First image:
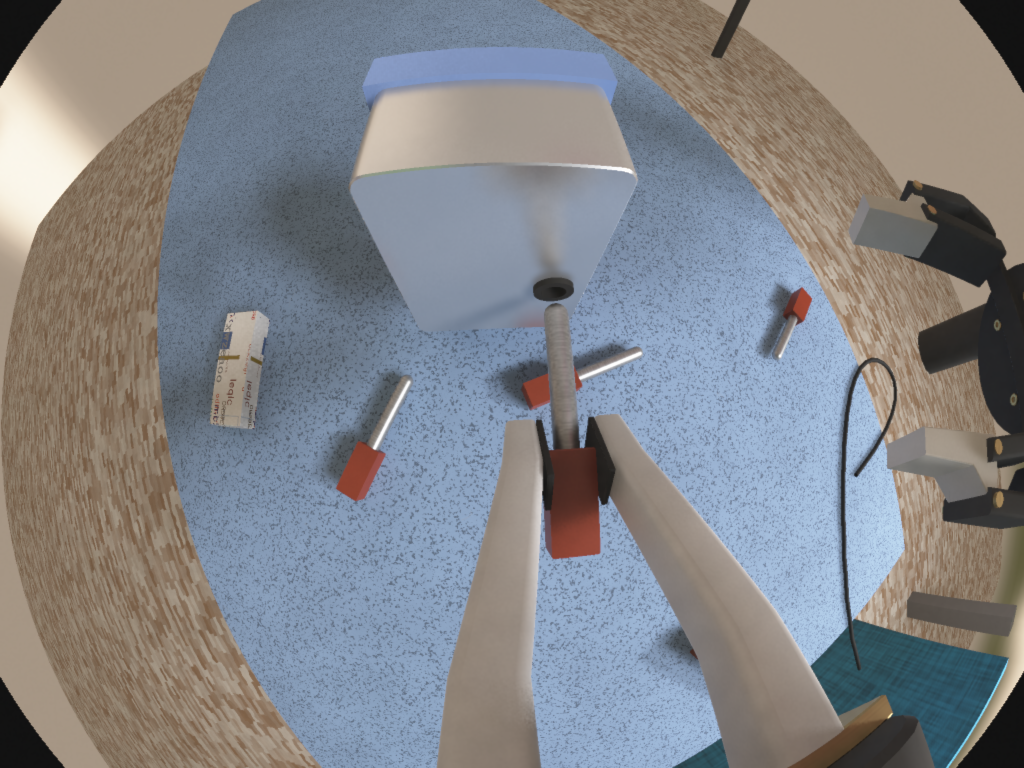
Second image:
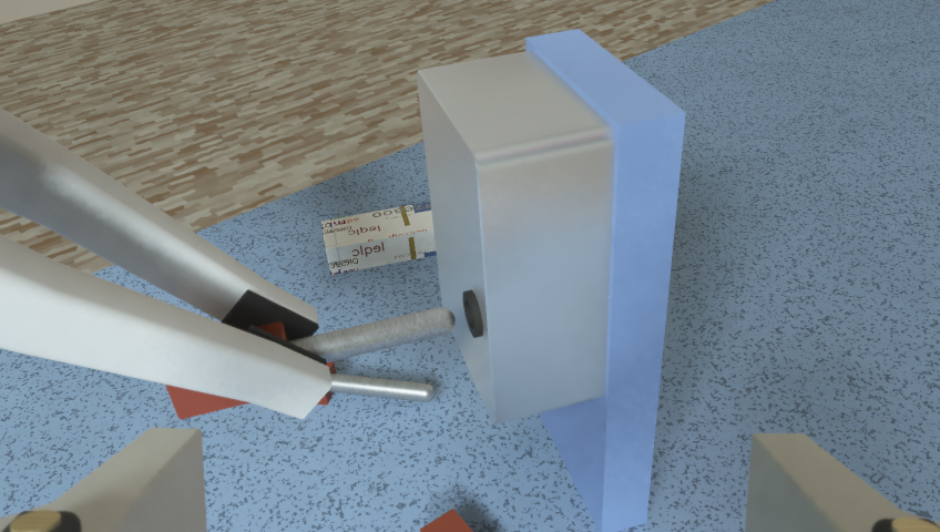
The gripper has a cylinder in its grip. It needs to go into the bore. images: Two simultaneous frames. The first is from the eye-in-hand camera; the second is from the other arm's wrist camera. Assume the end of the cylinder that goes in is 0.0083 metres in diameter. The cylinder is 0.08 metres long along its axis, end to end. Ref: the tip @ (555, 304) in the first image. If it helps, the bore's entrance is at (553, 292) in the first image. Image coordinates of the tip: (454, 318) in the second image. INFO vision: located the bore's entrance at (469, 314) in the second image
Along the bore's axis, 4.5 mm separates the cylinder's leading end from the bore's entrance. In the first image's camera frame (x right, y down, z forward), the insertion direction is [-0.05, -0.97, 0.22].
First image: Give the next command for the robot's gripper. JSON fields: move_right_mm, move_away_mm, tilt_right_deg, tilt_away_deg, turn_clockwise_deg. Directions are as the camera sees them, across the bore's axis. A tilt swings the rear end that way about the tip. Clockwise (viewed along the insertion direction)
{"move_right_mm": 0.0, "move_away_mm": 0.1, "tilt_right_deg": 0, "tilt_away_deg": 0, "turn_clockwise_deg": 0}
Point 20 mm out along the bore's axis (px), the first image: (559, 347)
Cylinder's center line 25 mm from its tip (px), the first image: (561, 376)
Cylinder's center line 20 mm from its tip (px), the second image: (387, 333)
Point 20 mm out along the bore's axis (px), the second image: (403, 330)
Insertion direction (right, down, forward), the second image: [0.96, -0.22, 0.20]
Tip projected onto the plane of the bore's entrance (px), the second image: (469, 314)
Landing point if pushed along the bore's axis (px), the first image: (553, 292)
